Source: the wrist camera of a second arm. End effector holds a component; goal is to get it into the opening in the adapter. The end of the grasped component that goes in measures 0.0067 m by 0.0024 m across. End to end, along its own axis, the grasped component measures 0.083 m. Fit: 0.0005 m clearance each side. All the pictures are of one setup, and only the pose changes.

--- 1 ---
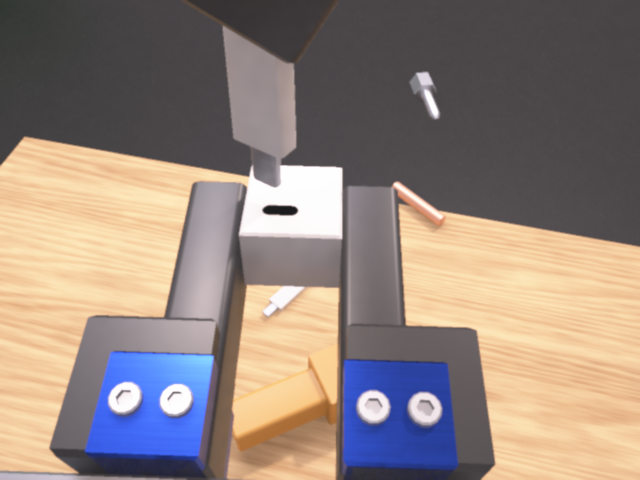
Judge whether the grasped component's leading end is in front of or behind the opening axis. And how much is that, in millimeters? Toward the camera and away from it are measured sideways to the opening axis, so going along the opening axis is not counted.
Behind, 5 mm
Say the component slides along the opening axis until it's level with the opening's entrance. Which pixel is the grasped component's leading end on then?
(268,196)

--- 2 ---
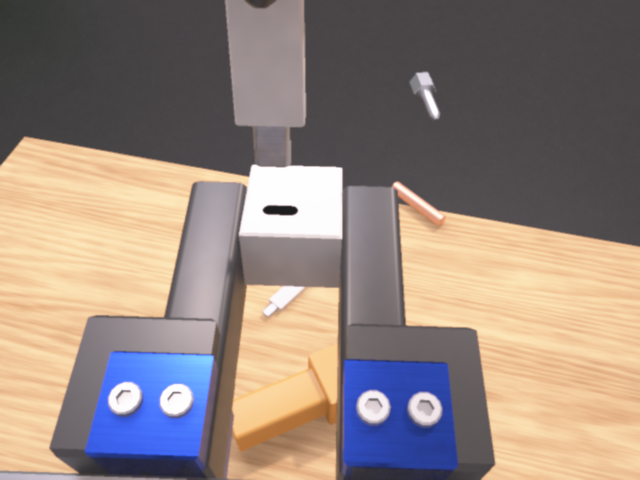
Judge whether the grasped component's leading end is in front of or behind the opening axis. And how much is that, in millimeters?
In front, 2 mm
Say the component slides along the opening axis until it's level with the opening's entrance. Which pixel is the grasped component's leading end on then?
(275,216)
